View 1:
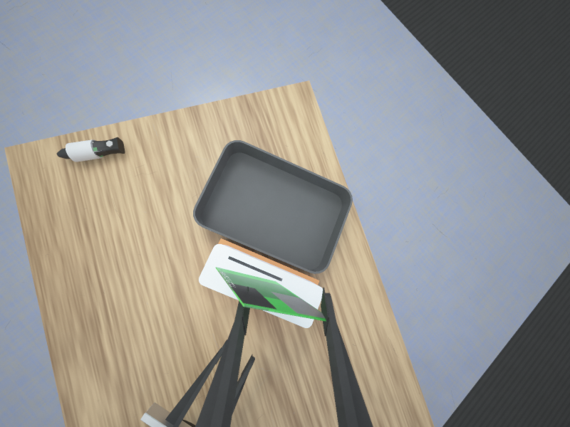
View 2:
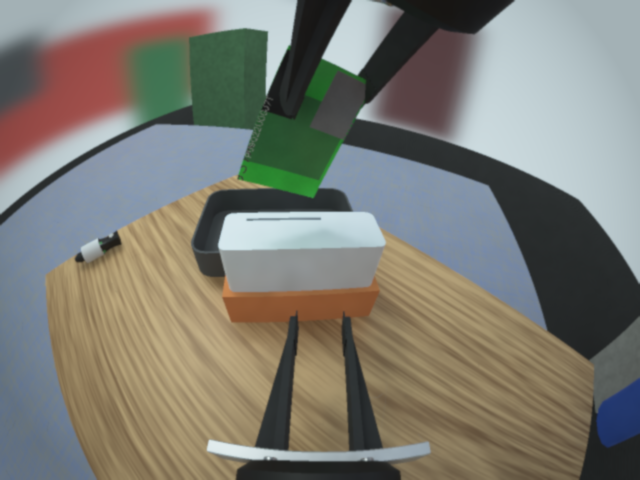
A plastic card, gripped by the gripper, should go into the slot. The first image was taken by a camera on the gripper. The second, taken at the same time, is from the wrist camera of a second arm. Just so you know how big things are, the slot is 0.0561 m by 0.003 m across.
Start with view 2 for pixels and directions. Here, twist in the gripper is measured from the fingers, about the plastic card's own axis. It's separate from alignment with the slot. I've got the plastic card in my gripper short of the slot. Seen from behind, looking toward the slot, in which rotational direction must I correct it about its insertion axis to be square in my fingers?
Counter-clockwise

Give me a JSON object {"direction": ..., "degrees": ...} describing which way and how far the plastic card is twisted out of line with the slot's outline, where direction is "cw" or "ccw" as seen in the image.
{"direction": "ccw", "degrees": 7}

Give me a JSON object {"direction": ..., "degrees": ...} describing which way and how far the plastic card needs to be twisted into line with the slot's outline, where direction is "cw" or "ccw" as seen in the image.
{"direction": "cw", "degrees": 7}

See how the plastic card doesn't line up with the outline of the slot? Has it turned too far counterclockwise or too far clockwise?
counterclockwise

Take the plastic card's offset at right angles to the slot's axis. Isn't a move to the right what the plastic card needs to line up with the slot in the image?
Yes

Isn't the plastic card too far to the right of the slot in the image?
No

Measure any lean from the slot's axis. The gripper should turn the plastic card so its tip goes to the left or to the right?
So the tip goes to the right.

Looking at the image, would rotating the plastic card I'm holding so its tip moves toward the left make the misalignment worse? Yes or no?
Yes

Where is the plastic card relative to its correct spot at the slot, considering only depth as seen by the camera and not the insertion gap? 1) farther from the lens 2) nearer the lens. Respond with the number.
2
